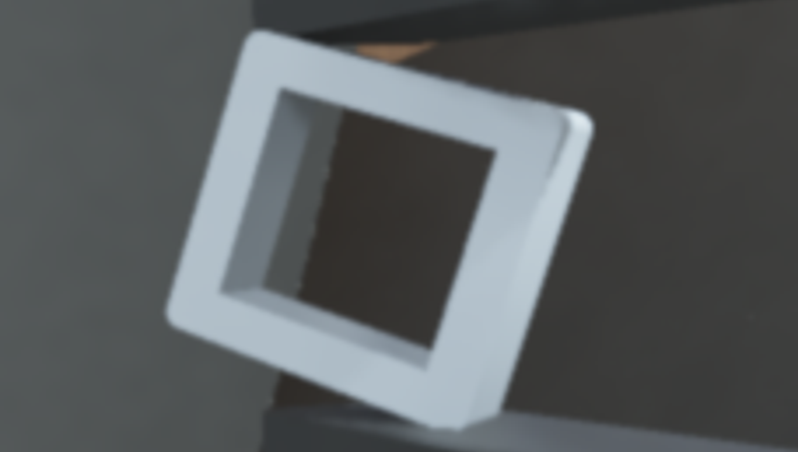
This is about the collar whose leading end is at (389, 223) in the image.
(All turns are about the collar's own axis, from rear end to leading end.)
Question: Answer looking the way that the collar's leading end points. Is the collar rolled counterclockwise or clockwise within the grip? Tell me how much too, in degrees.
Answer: 19° clockwise
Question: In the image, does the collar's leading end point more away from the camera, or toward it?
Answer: Away
